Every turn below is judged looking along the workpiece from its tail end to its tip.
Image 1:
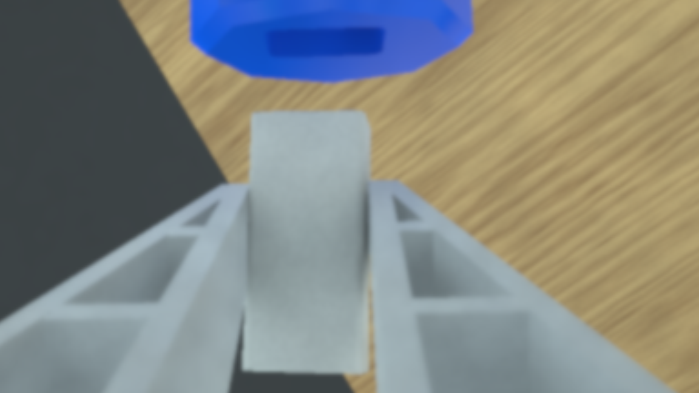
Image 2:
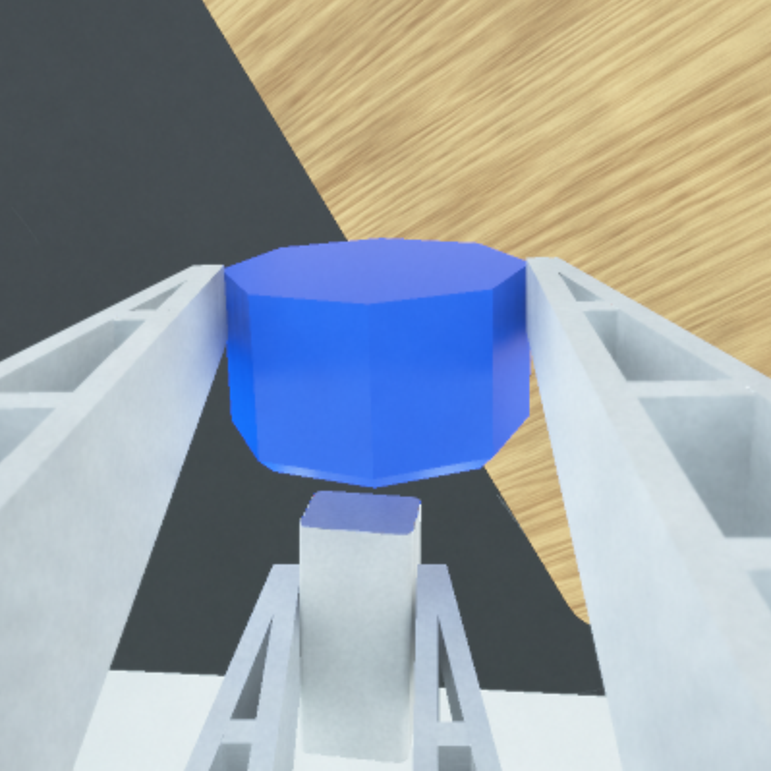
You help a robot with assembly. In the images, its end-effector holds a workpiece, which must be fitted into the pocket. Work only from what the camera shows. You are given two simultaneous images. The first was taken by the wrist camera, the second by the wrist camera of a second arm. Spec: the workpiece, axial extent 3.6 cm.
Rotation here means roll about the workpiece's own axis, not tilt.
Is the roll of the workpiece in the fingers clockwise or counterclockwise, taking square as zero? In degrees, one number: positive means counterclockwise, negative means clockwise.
5
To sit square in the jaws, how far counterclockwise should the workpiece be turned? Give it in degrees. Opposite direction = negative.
-5
